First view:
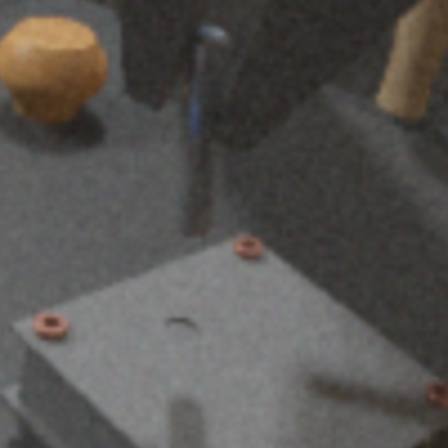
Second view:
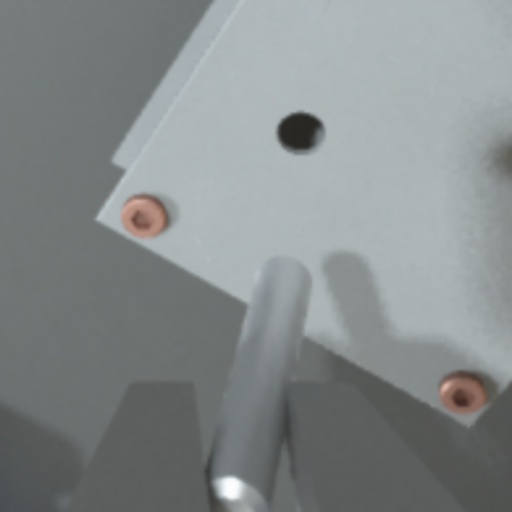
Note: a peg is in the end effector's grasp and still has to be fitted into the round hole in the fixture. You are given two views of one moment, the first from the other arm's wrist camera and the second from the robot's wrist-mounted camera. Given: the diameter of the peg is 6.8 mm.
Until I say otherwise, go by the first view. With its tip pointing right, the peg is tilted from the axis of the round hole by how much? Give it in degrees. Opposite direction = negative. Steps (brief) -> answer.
Tip at (192, 233)
30 mm back along its center line: (205, 81)
If it were straight, that would be at (229, 87)
The difference has a component of 24.2 px left
At about 5.95 px/mm, that's 24.2 / 5.95 = 4.1 mm
Its rear end leans asin(4.1 / 30) = 8° that way, so its tip points right
So: 8
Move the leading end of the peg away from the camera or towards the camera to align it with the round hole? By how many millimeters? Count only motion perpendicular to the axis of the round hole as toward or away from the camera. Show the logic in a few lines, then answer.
The first view: tip at (192, 233), round hole at (182, 328)
The second view: tip at (285, 274), round hole at (301, 133)
Let g be the gap along the axis, d the offset away from the first view's camera, and s the offset to the right in the first view
s ≈ -2.9 mm
In the first view it looks 17.1 mm out along the axis: 0.8 g + 0.61 d = 17.1
In the second view it looks 17.3 mm out along the axis: 0.48 g - 0.88 d - 0.05 s = 17.3
Solving: g = 25.6 mm, d = -5.5 mm
So: Away, 5.5 mm
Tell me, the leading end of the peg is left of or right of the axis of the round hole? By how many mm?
Left, 2.9 mm
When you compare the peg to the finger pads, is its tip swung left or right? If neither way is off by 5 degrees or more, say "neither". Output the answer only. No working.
Right
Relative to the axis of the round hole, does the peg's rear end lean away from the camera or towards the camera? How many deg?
Away, 1 degree
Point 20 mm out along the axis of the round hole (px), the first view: (204, 246)
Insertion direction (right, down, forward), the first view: [-0.14, 0.80, 0.59]
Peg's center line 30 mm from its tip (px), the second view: (246, 448)
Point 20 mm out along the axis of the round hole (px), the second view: (304, 210)
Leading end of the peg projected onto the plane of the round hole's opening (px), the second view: (284, 168)
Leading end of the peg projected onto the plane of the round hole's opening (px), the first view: (163, 341)
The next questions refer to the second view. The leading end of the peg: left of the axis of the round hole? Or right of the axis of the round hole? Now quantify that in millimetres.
Left, 2.5 mm
